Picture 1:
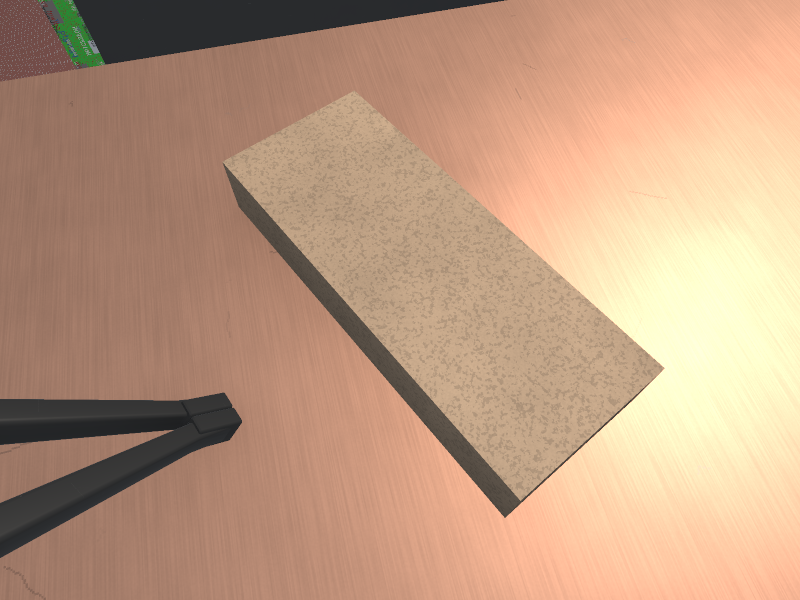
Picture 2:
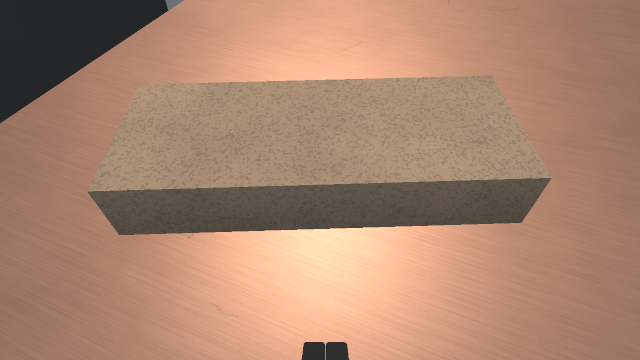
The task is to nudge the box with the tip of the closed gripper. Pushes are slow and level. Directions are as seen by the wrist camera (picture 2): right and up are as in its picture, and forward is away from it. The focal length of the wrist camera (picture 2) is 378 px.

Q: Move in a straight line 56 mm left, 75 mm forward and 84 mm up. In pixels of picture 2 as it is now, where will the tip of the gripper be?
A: [219, 134]

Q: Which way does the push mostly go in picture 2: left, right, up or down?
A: up

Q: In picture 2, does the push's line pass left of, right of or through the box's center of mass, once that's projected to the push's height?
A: Left of it

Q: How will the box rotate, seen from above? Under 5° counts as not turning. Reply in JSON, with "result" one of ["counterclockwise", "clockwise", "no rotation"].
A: {"result": "clockwise"}

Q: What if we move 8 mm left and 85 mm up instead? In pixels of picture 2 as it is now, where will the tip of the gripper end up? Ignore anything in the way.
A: [301, 105]

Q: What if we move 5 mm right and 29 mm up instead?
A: [341, 270]
